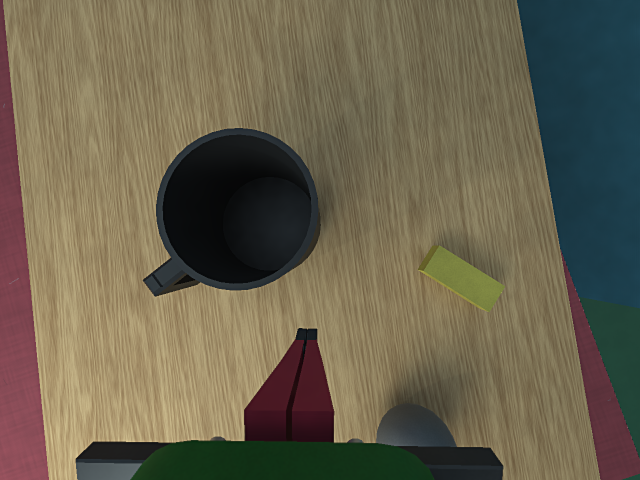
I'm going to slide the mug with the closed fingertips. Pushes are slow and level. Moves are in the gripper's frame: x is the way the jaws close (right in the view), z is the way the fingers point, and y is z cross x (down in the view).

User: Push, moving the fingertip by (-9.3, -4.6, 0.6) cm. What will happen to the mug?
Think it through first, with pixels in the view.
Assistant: The push goes from (307, 345) to (144, 261).
In the view, it goes mostly left.
The center of mass is at (253, 224). Projected to the push's height, it's at (237, 218).
The push's line passes below the center of mass.
Pushing left, below the center of mass, turns it clockwise.
Answer: It slides, and turns clockwise by about 20° (seen from above).
